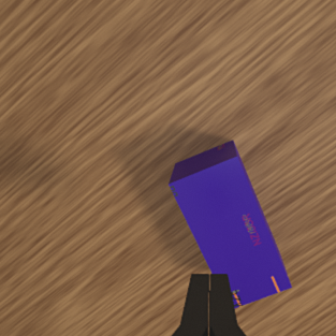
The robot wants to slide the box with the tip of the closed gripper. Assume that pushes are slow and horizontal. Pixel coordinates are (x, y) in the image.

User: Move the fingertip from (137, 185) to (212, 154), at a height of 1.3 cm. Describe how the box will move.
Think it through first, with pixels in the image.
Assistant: In the image, it goes mostly right.
The center of mass is at (231, 223). Projected to the push's height, it's at (231, 218).
The push's line passes above the center of mass.
Pushing right, above the center of mass, turns it clockwise.
Answer: It slides, and turns clockwise by about 35° (seen from above).
